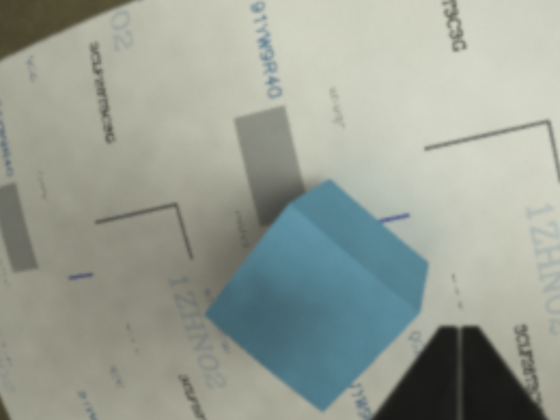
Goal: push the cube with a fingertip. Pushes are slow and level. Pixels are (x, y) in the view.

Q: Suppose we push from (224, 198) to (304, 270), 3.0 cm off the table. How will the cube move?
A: It slides along with almost no turn.
